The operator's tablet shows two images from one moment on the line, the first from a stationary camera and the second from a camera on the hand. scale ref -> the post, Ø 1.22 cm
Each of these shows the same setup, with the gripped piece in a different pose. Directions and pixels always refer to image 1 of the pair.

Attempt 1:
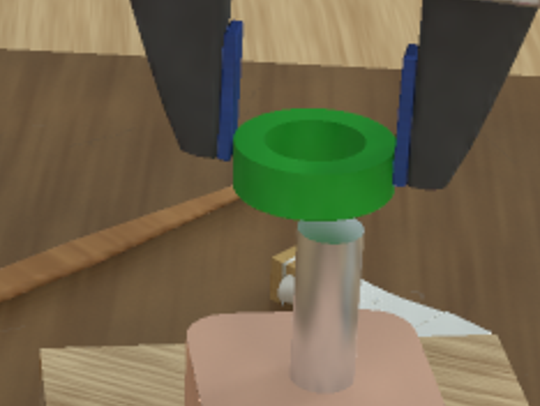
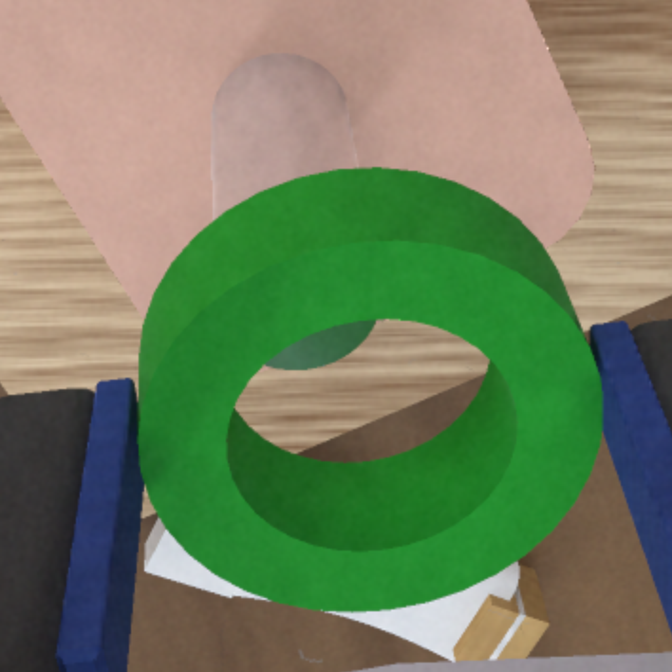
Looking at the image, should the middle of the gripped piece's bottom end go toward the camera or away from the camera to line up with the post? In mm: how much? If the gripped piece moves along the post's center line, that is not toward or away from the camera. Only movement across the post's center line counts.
toward, 1 mm
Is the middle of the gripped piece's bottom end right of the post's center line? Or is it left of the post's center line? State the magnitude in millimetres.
left, 4 mm
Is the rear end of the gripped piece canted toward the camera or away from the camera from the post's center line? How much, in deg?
away, 2 deg

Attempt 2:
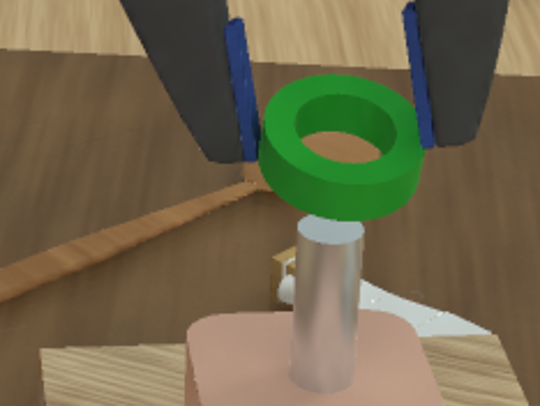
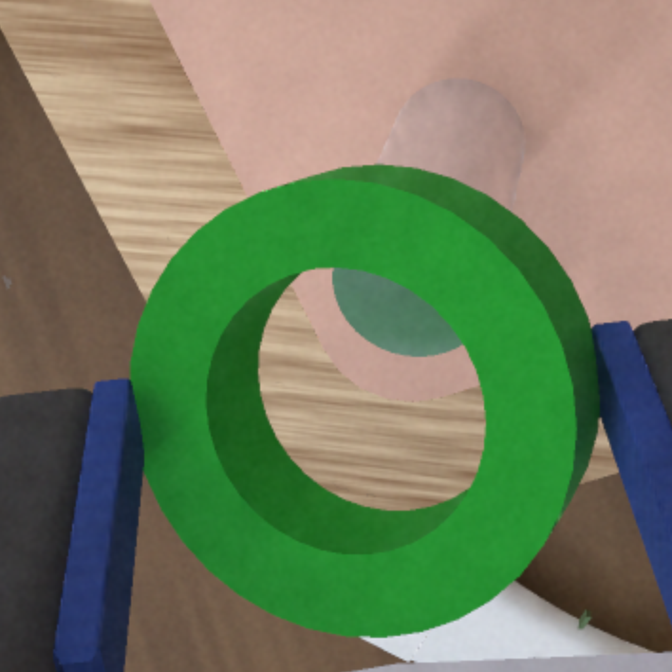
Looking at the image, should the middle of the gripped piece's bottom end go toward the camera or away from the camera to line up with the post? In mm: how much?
toward, 2 mm
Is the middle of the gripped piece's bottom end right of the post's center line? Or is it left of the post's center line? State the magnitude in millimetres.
right, 1 mm
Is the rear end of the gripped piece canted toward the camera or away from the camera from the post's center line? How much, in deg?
toward, 16 deg

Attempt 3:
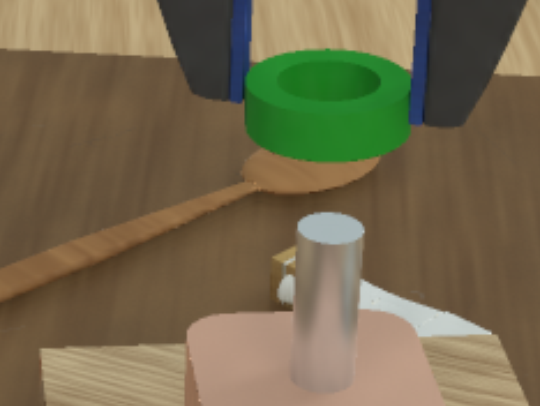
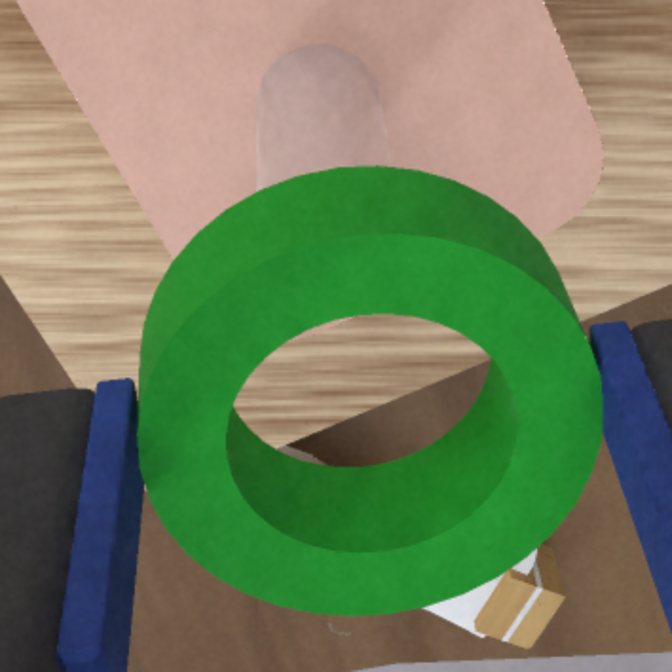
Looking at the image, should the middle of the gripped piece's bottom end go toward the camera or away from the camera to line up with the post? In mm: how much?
away, 4 mm
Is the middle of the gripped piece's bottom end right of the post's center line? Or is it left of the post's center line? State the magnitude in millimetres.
left, 2 mm
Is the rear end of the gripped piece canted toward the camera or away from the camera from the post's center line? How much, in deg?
away, 1 deg

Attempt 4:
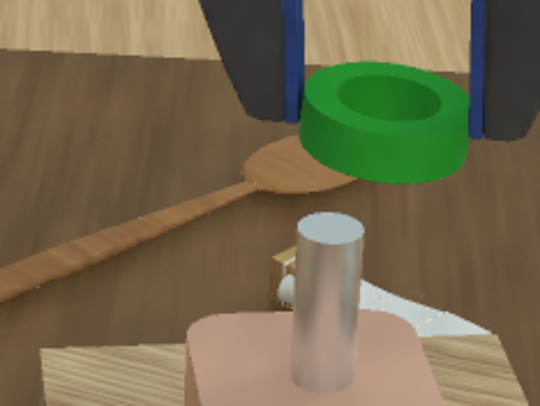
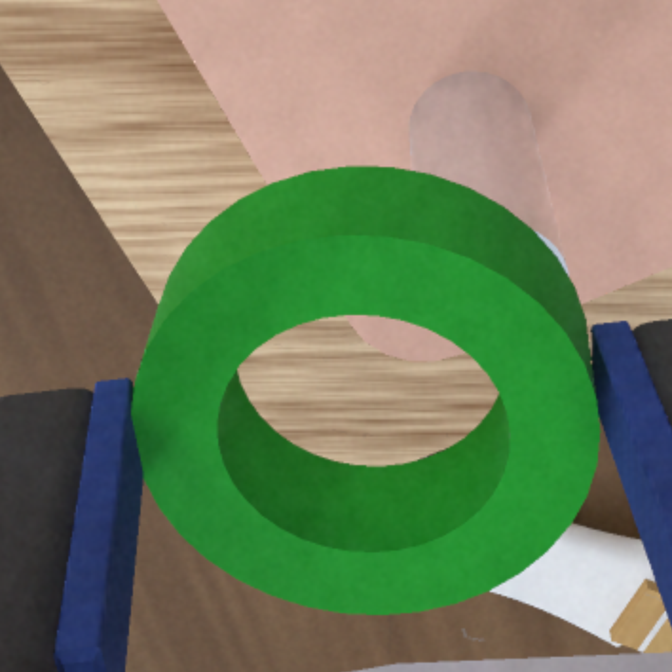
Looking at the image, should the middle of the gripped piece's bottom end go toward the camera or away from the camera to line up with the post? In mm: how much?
away, 10 mm
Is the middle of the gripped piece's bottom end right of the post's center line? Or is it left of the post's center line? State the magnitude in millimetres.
right, 8 mm
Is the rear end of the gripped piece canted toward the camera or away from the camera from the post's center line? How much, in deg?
0 deg
